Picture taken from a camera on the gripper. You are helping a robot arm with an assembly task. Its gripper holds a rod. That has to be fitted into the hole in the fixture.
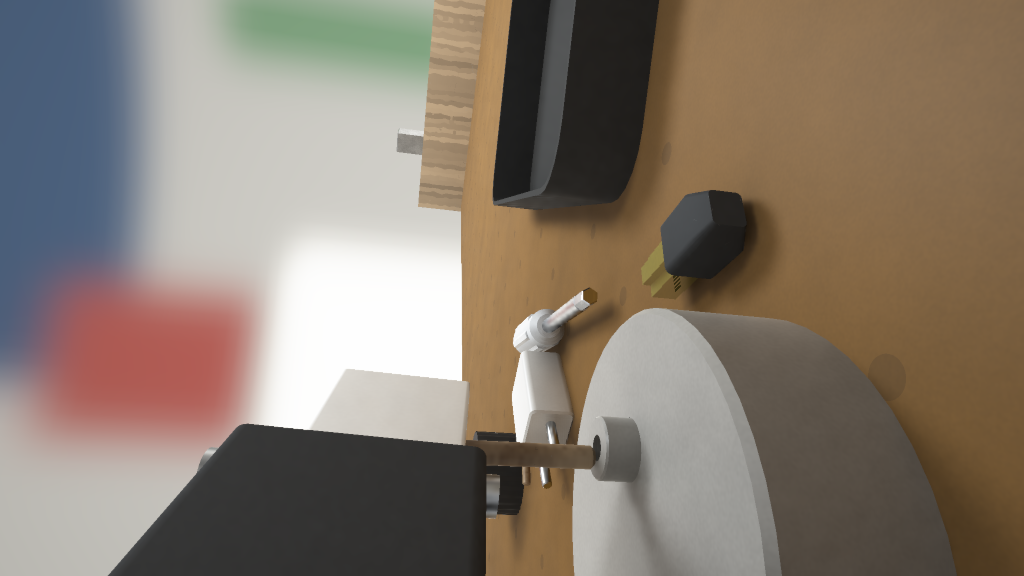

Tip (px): (593, 457)
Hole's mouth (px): (596, 447)
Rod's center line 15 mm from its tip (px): (519, 454)
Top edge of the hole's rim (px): (596, 434)
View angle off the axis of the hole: 72°
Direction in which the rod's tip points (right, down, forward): [0.99, 0.08, 0.13]
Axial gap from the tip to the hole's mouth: 0.2 mm
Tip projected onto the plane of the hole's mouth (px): (594, 457)
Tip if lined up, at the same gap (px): (595, 447)
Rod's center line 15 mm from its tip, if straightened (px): (519, 453)

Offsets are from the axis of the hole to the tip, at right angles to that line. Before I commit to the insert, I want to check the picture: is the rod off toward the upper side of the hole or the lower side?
It's off toward the lower side in the picture.

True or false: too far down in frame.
True

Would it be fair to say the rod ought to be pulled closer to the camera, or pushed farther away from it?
pulled

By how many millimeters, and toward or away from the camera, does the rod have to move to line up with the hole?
1.4 mm toward the camera.

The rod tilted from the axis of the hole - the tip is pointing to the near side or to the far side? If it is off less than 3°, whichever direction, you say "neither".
neither
